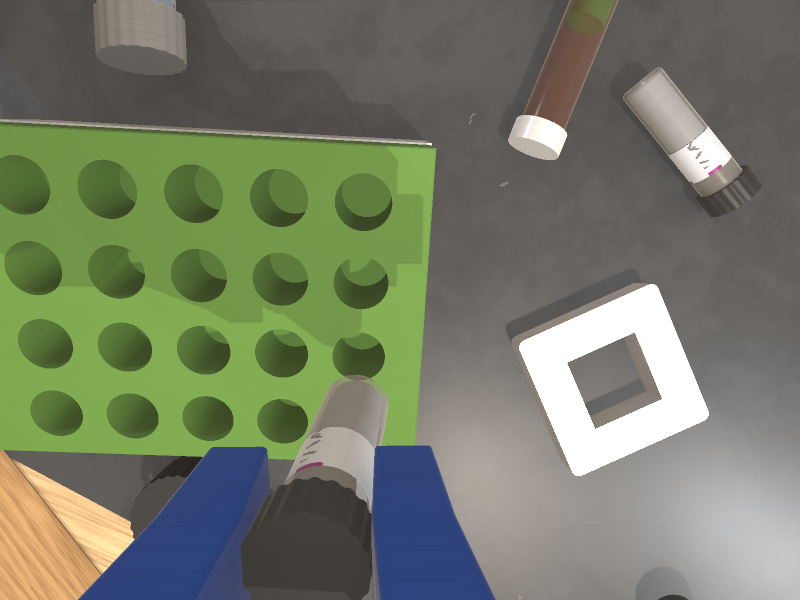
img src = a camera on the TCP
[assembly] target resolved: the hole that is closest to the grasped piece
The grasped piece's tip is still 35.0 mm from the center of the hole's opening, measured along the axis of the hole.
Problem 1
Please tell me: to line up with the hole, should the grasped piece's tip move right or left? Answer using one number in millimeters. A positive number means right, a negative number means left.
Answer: -1.0
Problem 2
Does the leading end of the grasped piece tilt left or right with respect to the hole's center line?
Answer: Right
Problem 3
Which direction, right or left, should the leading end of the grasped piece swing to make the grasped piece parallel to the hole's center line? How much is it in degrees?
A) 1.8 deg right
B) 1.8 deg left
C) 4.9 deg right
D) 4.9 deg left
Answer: D
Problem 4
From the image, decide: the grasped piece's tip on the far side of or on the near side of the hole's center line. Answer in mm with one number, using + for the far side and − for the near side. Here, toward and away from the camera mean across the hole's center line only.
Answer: -3.9
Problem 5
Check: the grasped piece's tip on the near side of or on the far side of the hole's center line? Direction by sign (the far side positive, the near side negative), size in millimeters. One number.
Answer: -3.9
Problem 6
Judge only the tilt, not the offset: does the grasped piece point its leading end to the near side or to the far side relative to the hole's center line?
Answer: Far side
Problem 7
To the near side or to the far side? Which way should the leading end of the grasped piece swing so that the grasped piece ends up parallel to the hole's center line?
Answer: Near side
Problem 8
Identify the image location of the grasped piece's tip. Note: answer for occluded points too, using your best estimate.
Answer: [356, 402]
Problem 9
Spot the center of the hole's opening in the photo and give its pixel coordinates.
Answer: [358, 356]
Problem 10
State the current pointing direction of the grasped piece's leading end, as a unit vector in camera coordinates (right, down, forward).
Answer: [0.06, -0.24, 0.97]
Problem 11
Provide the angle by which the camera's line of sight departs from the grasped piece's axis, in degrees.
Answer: 25.9 deg
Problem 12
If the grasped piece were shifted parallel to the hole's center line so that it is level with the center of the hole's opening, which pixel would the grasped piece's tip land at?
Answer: [363, 345]
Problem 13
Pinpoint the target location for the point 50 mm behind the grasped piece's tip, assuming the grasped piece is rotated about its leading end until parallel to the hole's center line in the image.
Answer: [338, 568]
